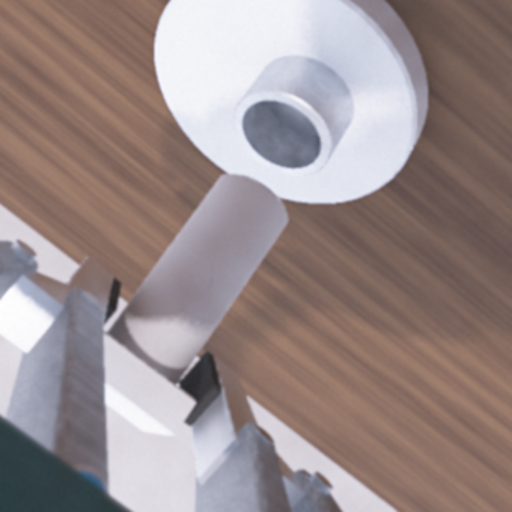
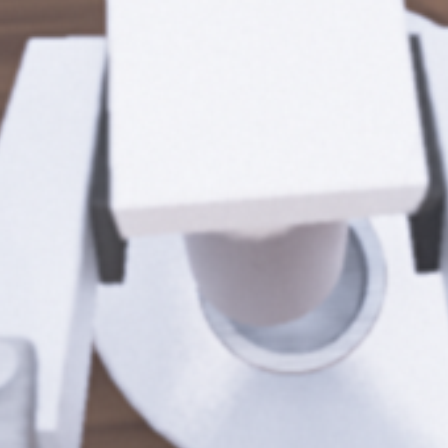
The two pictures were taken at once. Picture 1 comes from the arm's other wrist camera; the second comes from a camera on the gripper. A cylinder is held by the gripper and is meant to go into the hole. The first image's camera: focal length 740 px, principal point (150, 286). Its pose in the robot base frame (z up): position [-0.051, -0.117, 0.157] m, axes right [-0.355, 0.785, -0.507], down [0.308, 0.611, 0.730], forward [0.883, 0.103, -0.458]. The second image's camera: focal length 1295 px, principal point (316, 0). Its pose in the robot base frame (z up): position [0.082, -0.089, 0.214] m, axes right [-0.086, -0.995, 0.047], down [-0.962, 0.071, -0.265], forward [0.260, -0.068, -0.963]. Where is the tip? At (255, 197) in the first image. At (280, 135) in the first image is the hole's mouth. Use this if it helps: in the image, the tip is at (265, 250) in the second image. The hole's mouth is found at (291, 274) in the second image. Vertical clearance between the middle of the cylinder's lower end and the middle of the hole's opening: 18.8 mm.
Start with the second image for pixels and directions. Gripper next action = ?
Tilt the cylinder's tail end 12° down in the image, pivoting on its tip. Move the cylinder 3.9 mm right and 1.9 mm down in the image. Then push it straight in.
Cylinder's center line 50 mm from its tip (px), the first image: (140, 359)
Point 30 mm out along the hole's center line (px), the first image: (226, 215)
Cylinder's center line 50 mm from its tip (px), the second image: (260, 100)
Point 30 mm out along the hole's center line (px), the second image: (299, 259)
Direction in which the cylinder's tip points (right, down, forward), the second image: [-0.02, 0.46, 0.89]
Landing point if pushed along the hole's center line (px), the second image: (264, 261)
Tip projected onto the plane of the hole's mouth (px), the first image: (287, 149)
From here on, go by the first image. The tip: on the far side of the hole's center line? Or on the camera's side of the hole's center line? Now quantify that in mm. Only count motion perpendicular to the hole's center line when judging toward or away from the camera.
Far side, 2.8 mm
